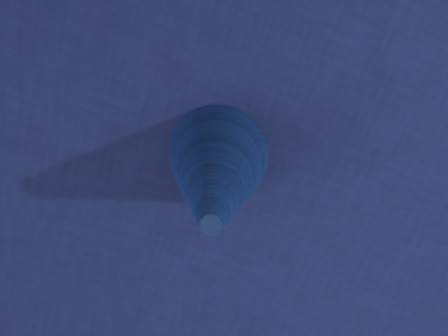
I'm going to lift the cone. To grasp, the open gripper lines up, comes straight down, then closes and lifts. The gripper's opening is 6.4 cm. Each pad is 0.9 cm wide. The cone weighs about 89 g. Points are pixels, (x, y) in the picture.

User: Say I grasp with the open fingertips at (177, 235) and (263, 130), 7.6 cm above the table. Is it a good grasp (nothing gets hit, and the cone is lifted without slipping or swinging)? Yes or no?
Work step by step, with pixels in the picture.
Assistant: Way in: clear.
The fingers overlap it by 2.1 cm from their tips.
Width at the pads: 2.0 cm
Once gripped, the pads press on it about 15° from head-on.
Weight: about 89 g
Center of mass: (216, 173), 0.4 cm horizontally from the middle of where it's gripped
The pads can hold that.
Answer: Yes
